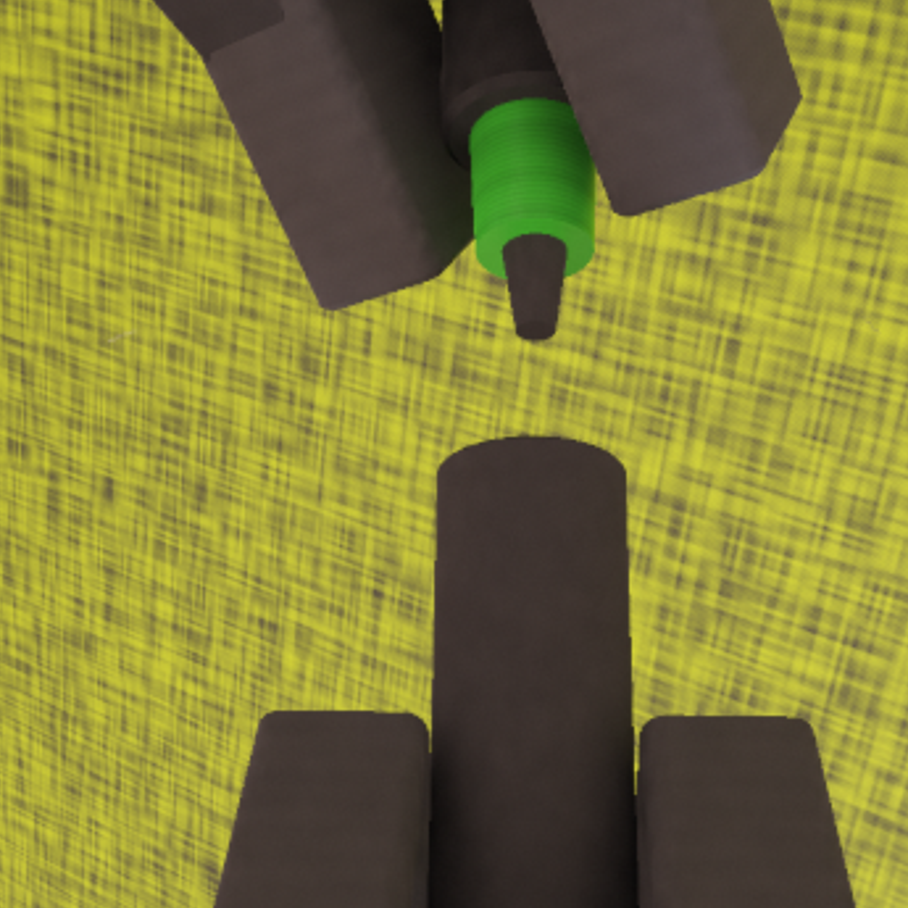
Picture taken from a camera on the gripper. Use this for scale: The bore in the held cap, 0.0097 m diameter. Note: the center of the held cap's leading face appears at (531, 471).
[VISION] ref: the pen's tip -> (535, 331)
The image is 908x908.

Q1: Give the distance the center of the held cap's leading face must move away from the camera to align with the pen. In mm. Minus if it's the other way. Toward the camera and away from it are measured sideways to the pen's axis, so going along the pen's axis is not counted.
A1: -6.4
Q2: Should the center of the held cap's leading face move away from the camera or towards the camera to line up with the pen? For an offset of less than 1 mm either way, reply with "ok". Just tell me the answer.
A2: towards
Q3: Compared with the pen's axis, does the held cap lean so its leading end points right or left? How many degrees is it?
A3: right, 0.4°
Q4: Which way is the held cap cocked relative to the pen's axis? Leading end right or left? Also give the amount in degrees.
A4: right, 0.4°
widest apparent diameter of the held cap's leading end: 188 px
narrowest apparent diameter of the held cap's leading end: 71 px
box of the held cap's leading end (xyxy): [437, 434, 625, 504]
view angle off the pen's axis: 60.3°
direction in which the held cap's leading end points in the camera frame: [0.01, -0.93, 0.38]
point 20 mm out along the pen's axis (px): (539, 642)
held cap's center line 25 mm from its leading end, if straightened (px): (535, 872)
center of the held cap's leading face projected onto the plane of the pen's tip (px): (530, 379)
